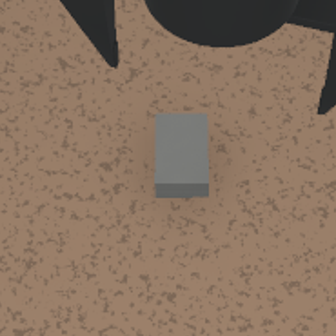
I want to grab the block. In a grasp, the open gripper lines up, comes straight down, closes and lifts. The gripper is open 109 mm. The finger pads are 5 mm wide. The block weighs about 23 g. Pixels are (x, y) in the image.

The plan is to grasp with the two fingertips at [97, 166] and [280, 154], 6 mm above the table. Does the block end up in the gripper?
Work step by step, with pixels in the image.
Way in: clear.
The fingers overlap it by 11 mm from their tips.
Width at the pads: 31 mm
Once gripped, the pads press on it head-on.
Weight: about 23 g
Center of mass: [181, 155], 3 mm horizontally from the middle of where it's gripped
The pads can hold that.
Answer: Yes
